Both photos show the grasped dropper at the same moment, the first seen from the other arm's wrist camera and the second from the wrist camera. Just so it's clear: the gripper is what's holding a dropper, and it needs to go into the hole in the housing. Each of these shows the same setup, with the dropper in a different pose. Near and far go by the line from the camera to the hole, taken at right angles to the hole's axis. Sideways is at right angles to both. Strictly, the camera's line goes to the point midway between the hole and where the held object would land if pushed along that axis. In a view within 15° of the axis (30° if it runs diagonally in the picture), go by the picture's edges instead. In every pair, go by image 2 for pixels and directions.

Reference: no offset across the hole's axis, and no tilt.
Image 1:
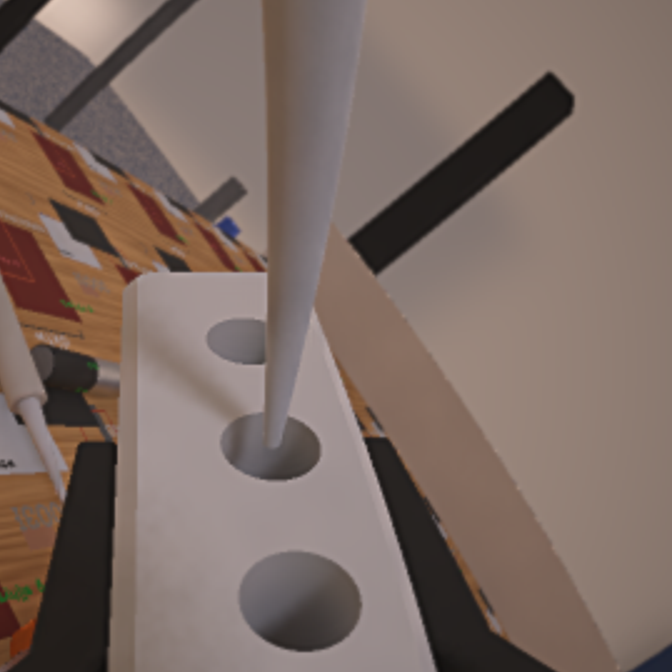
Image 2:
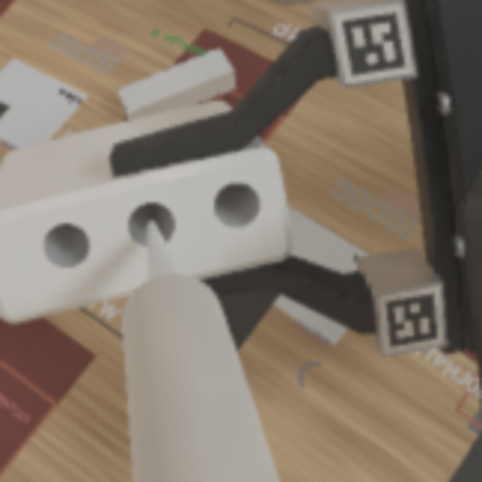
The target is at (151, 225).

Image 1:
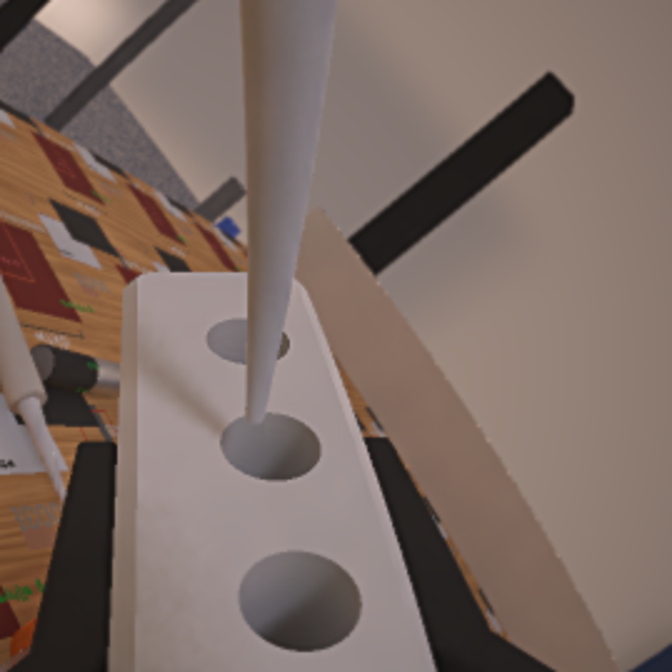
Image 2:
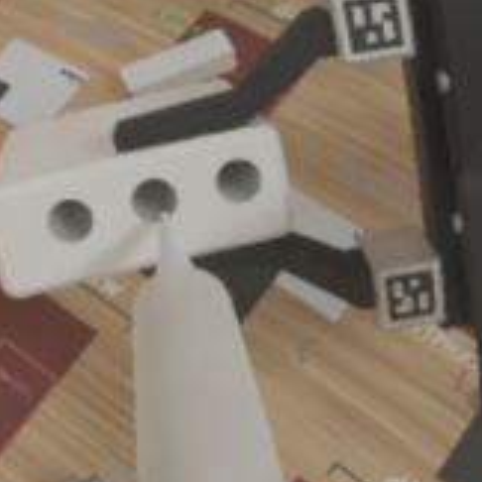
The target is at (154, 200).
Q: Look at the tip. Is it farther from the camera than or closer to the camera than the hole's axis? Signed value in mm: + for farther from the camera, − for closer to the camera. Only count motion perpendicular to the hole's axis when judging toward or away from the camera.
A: 2
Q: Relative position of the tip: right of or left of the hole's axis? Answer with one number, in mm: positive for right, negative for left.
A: 1
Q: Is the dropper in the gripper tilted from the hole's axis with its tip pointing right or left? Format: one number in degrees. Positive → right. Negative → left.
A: 1
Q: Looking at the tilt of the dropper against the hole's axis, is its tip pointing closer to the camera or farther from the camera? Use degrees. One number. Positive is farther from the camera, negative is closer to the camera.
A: 0
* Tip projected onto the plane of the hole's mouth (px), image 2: (163, 209)

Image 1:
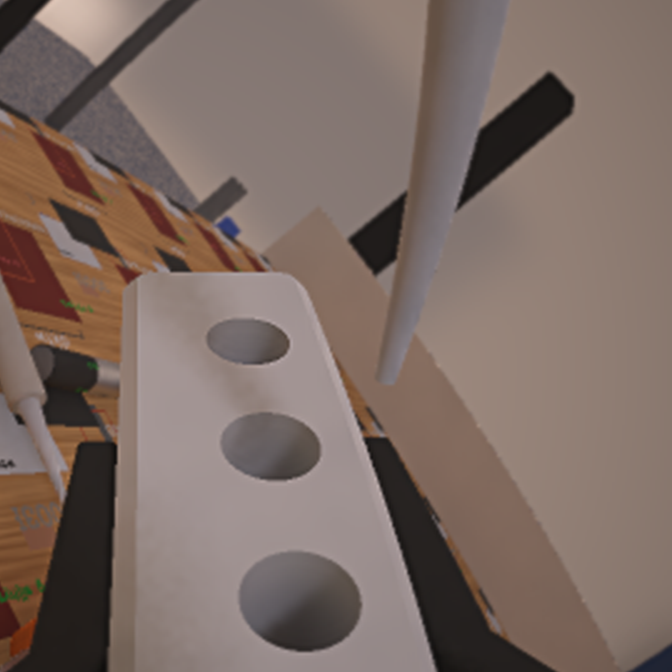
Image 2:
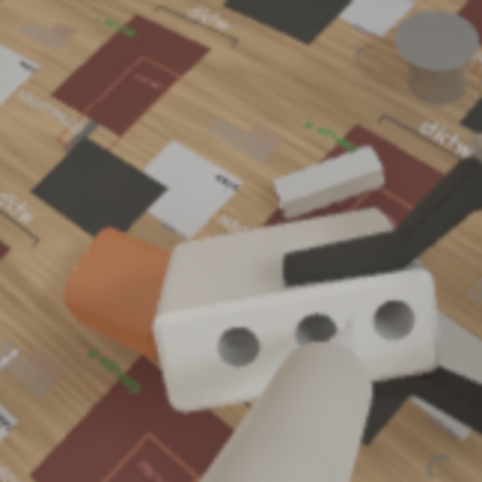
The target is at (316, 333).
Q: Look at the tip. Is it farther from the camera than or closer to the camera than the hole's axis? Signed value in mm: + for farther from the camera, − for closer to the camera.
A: -6
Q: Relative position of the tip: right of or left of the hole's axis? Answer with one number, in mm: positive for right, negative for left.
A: 9
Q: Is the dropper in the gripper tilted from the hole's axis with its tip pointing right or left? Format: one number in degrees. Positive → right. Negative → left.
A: 10
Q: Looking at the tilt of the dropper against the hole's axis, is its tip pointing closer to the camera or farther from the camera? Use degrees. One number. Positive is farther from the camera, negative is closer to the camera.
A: 11
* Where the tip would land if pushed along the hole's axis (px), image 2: (345, 300)

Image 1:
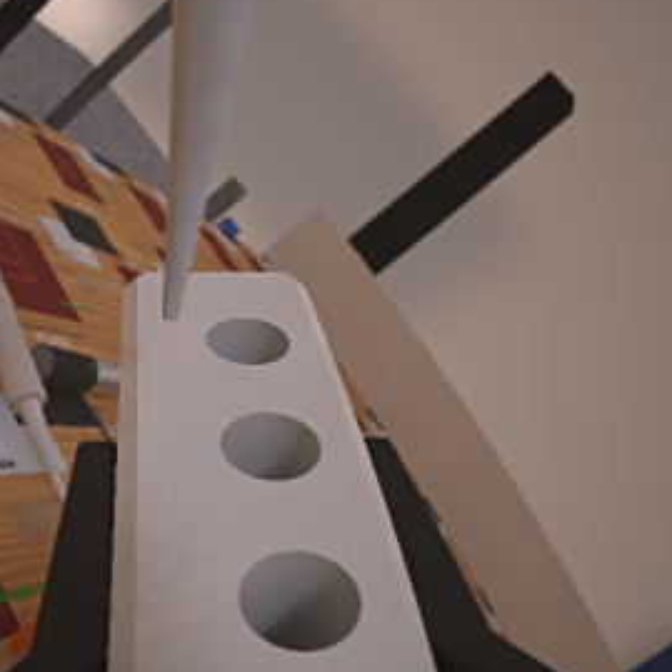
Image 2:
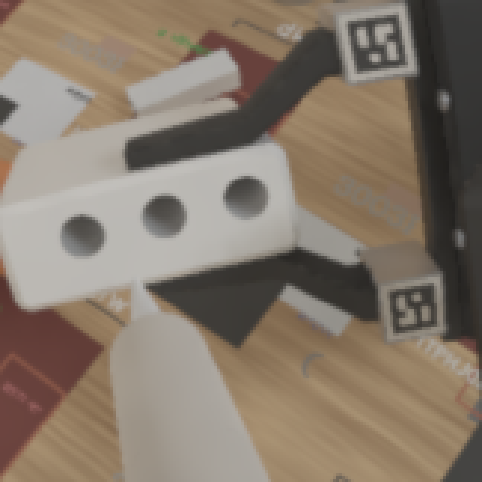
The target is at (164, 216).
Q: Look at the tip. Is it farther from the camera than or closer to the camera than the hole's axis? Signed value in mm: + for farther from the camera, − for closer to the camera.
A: 11
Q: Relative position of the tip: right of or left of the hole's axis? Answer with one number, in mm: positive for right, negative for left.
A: -9
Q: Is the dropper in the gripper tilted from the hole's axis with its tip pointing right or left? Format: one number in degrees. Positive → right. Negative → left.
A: -3
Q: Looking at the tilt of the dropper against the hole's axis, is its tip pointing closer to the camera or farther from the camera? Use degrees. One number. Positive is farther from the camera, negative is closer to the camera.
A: 6
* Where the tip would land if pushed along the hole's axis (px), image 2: (133, 267)

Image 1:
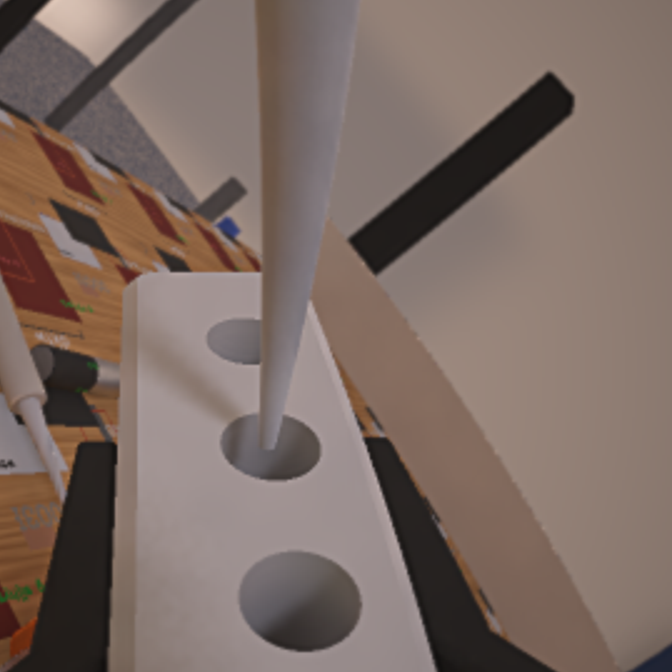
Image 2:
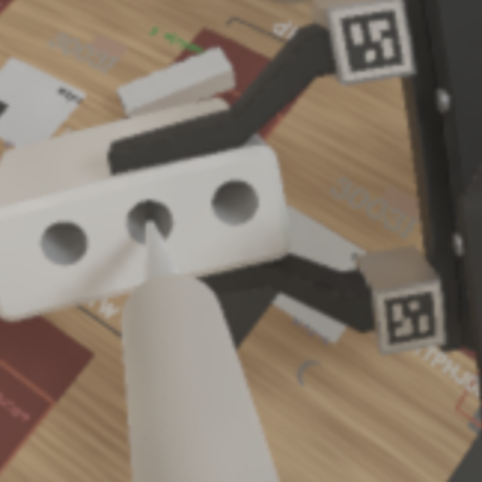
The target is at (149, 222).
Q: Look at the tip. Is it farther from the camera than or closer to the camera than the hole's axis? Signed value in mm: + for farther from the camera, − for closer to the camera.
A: 0
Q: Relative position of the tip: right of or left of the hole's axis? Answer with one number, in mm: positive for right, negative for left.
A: 0
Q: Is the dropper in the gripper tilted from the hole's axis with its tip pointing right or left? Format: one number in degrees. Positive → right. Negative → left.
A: 0
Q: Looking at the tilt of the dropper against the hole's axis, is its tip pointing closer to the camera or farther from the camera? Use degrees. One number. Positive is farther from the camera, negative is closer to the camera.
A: 0
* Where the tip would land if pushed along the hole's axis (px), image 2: (150, 224)

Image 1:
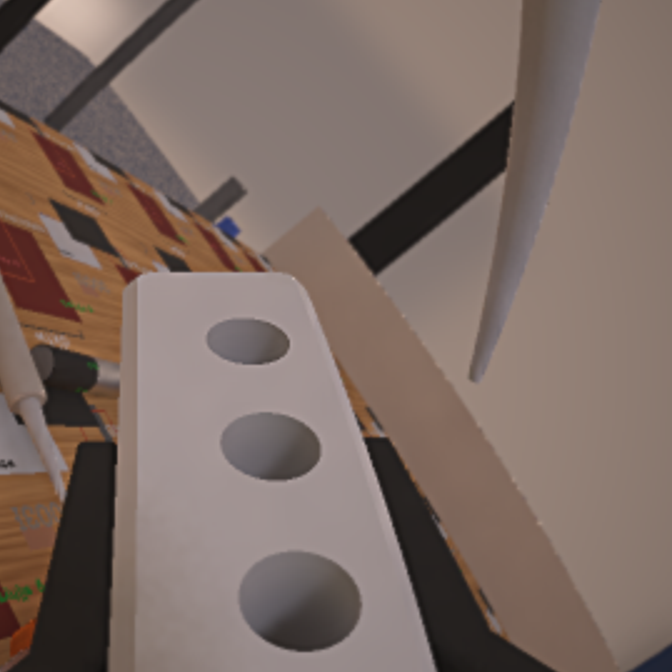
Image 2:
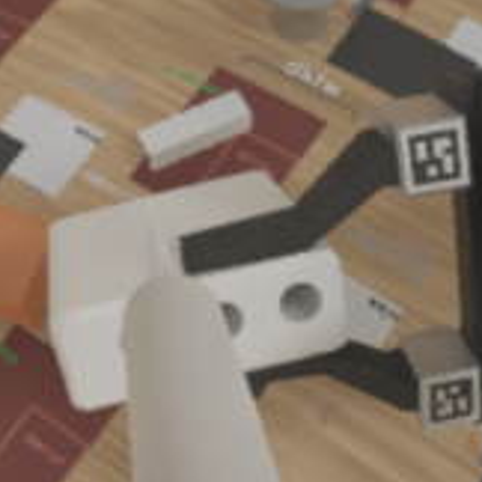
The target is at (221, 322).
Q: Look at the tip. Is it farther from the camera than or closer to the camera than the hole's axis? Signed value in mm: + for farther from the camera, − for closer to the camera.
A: -29
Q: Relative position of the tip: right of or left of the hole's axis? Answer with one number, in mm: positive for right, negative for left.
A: -7
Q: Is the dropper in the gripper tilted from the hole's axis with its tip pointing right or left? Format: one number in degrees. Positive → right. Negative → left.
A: 2
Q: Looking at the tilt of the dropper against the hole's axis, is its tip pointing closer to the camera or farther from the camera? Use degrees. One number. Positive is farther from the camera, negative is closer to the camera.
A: 3
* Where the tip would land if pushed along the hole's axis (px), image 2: (151, 225)
